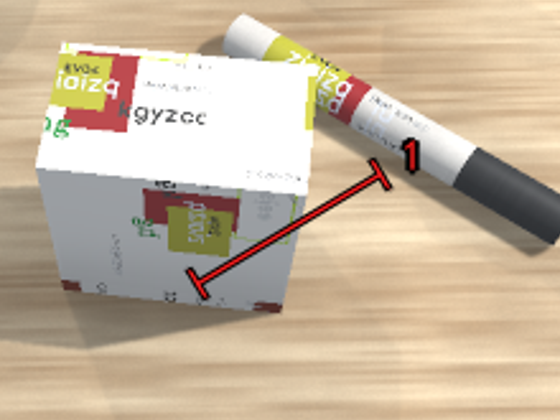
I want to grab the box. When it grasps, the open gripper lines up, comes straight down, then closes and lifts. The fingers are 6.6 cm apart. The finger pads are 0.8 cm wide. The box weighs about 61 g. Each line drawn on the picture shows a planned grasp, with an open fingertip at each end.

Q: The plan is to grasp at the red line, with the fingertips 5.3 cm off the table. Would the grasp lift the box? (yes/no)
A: no
